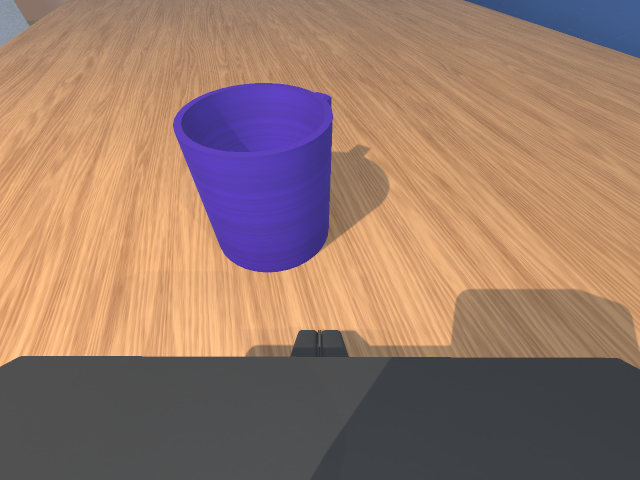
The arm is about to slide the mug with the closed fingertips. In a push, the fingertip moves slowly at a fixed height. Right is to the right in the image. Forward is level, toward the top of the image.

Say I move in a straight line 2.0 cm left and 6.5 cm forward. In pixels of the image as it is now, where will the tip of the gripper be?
[287, 236]

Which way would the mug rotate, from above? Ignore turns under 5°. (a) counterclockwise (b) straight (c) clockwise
b
